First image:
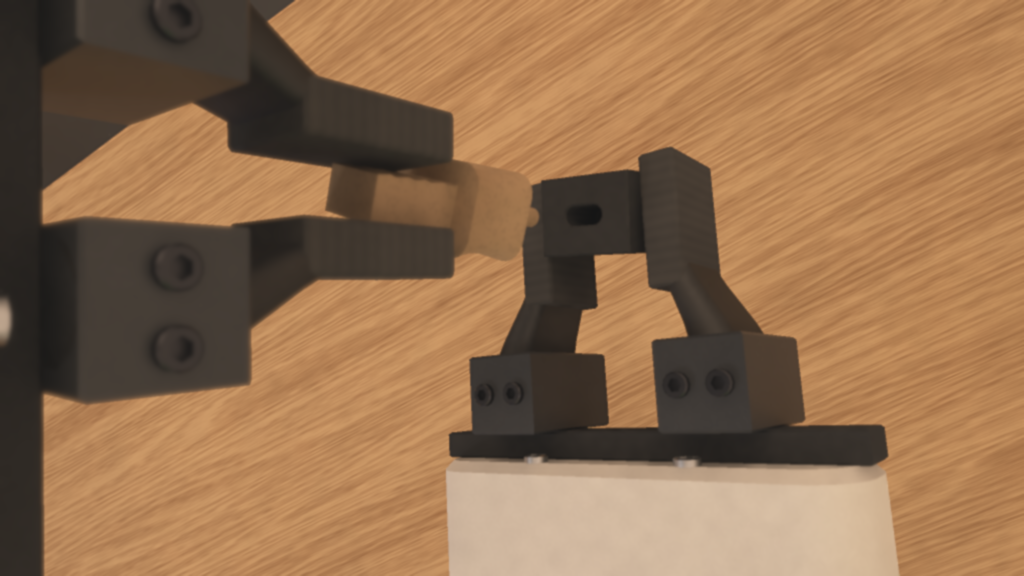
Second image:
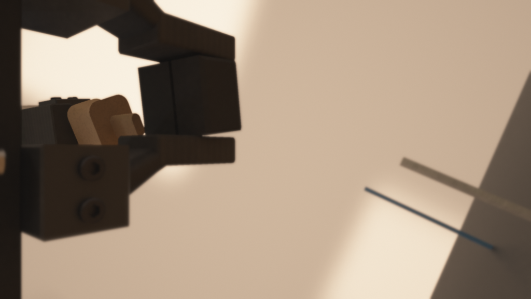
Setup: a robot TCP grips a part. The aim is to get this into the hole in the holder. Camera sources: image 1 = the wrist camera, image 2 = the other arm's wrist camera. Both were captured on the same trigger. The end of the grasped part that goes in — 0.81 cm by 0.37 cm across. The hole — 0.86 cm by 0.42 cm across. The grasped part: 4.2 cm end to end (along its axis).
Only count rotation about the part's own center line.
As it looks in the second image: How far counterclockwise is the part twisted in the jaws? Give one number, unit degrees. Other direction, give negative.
16
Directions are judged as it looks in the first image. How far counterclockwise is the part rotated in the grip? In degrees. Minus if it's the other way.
-16
